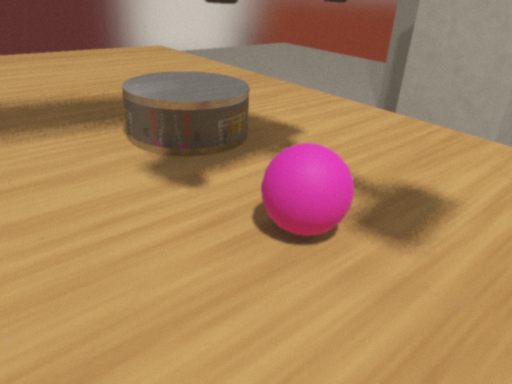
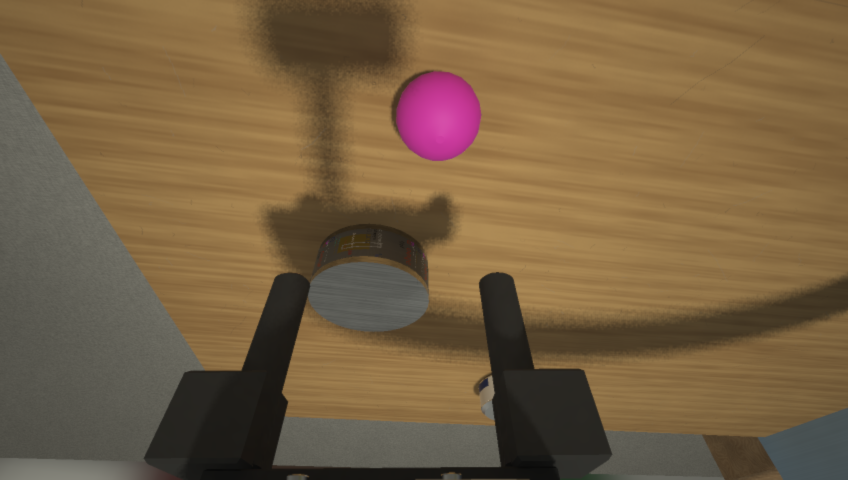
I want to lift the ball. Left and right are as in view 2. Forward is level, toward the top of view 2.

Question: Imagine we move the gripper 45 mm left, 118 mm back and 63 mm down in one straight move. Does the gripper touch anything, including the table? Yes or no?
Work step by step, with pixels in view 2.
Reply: Path of the gripper's tip: (394, 280) to (348, 310)
Height above the table: 92 mm to 30 mm
After 130 mm, a finger hits the can at (413, 309).
Answer: Yes

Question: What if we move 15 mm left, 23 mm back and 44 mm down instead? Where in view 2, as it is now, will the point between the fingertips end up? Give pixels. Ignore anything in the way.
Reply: (373, 241)

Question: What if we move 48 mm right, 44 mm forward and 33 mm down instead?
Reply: (519, 136)
